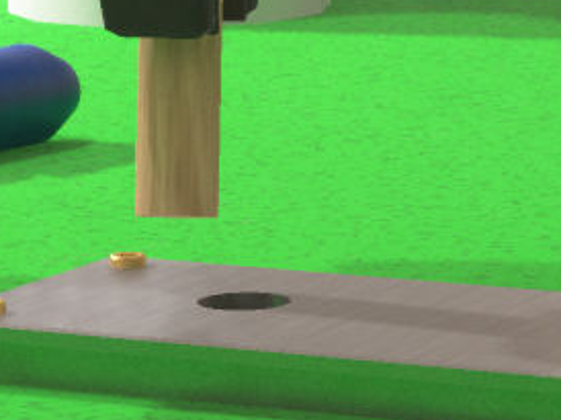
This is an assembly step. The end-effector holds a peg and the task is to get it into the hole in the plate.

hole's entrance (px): (243, 301)
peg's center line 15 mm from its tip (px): (179, 96)
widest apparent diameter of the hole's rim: 94 px
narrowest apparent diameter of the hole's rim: 18 px
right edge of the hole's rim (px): (291, 300)
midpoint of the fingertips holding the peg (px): (182, 26)
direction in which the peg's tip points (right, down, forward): [-0.02, 1.00, -0.04]
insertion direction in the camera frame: [0.00, 0.99, 0.17]
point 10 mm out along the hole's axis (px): (242, 220)
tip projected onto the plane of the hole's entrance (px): (178, 287)
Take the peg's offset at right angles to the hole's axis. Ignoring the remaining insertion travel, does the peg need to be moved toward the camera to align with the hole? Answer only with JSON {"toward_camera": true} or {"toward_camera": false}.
{"toward_camera": true}
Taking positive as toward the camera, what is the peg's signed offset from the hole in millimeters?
-10 mm
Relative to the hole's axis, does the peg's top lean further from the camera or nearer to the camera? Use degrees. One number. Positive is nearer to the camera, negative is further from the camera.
-11.7
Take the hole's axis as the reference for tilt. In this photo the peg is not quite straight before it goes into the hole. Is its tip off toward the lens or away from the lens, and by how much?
Toward the lens, 11.7°
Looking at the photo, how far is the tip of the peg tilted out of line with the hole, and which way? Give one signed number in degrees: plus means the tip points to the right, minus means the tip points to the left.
-2.3°
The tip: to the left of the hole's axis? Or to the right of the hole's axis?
left
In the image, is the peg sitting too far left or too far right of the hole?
Left
